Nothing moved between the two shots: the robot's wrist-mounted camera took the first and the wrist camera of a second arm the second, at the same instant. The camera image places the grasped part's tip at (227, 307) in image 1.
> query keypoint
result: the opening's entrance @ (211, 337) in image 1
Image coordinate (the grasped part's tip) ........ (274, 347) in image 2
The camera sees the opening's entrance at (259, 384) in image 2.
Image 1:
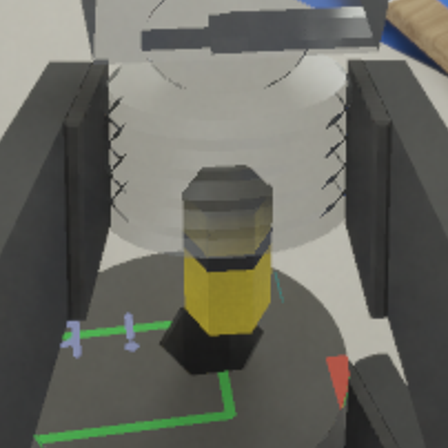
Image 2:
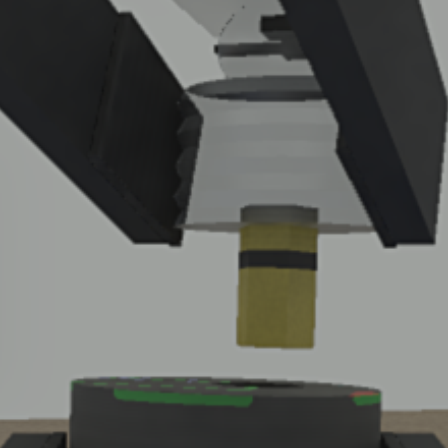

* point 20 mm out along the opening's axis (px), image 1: (210, 228)
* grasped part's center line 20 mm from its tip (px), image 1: (227, 195)
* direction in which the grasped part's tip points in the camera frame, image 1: [-0.01, 0.88, 0.47]
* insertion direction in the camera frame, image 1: [-0.01, 0.88, 0.47]
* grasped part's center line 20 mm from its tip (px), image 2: (279, 213)
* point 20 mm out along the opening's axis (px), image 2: (263, 251)
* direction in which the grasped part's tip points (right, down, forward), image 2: [-0.03, 1.00, 0.01]
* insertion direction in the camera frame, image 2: [-0.03, 1.00, 0.01]
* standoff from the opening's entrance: 5.7 mm
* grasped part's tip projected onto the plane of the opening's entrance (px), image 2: (273, 385)
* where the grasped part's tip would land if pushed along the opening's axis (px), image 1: (227, 337)
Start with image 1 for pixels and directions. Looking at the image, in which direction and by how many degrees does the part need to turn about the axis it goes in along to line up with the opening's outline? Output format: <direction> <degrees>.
counterclockwise 4
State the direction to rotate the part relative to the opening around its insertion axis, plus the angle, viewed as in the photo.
counterclockwise, 4°
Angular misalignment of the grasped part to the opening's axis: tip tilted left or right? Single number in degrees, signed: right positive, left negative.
0
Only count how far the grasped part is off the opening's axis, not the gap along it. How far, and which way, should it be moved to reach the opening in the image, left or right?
2.3 mm left
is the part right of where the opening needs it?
yes
